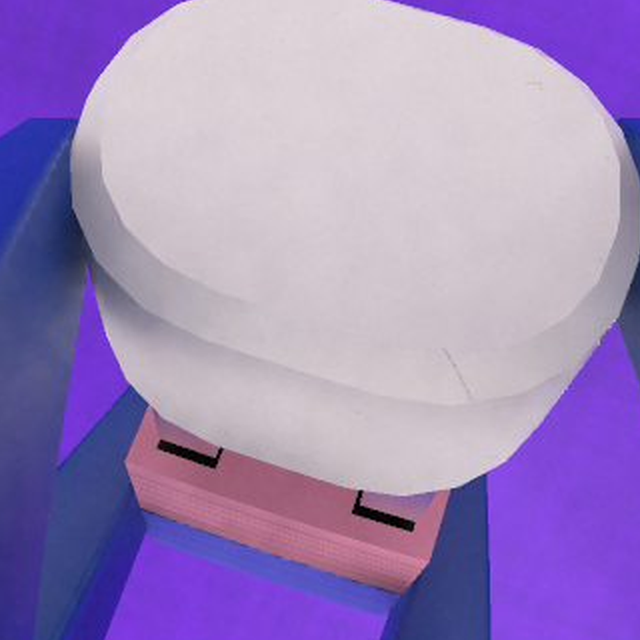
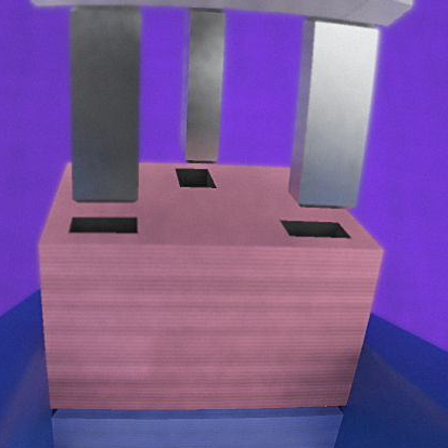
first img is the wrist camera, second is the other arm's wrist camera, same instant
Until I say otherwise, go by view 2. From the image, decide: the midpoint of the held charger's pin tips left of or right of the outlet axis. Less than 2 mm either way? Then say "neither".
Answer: neither
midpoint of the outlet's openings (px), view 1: (317, 395)
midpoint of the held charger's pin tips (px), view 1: (321, 386)
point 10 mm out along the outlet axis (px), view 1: (323, 361)
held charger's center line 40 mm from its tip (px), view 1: (356, 194)
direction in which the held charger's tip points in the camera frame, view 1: [0.00, 0.58, 0.82]
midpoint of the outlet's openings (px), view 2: (201, 196)
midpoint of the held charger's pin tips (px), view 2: (204, 172)
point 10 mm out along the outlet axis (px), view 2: (206, 112)
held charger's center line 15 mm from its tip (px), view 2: (211, 42)
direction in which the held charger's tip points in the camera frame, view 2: [-0.02, 0.88, 0.47]
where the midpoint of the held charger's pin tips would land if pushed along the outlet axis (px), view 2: (203, 196)
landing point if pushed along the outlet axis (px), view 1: (319, 395)
